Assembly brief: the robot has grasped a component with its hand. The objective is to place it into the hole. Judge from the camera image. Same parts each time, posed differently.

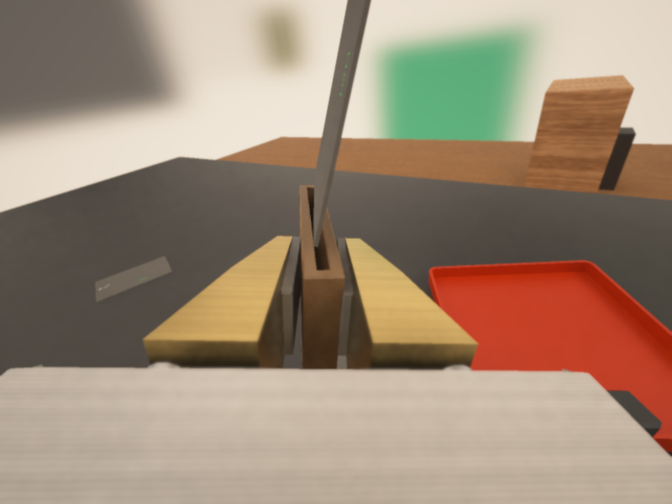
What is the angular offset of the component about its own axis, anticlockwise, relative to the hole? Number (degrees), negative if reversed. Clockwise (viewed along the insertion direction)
-3

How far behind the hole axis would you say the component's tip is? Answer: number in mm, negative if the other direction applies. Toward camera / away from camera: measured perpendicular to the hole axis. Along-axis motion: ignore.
4.3
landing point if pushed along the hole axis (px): (315, 211)

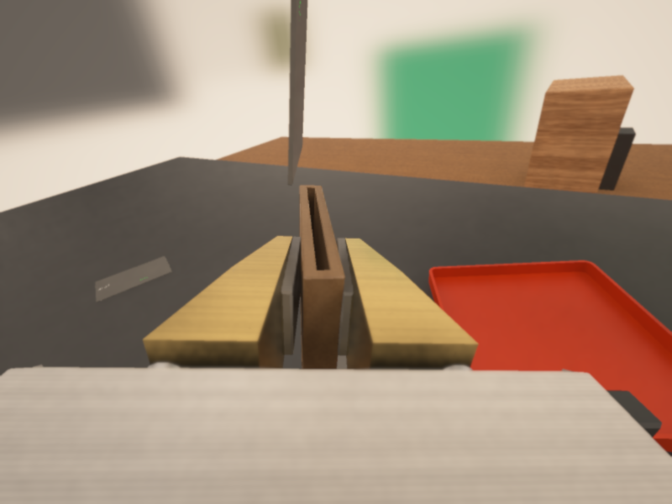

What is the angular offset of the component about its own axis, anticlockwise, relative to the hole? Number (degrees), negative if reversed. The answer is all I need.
-3

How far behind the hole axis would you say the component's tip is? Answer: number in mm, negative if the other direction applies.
5.9
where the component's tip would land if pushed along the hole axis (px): (297, 208)

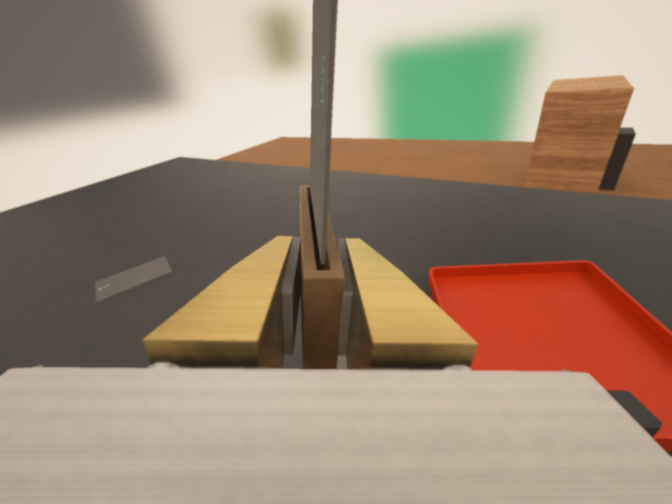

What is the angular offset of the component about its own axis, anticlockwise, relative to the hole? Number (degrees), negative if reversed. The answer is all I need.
0

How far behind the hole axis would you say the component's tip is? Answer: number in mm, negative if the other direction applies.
0.0
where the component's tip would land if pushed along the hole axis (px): (315, 216)

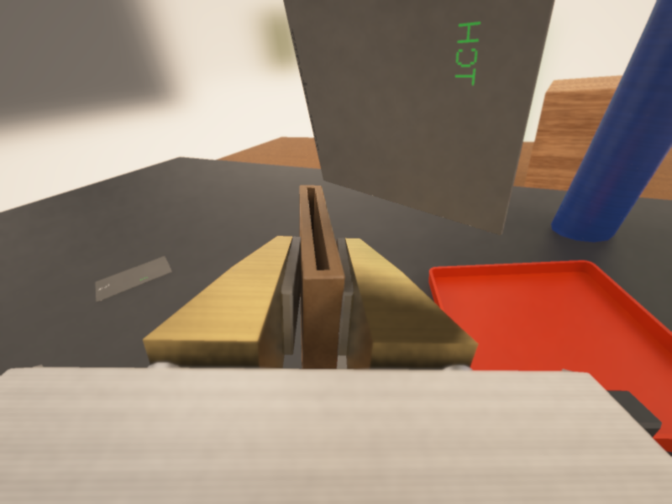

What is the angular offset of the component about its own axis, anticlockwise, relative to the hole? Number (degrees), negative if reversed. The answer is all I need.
38

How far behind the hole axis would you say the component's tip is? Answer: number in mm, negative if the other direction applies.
-2.4
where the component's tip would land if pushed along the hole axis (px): (390, 226)
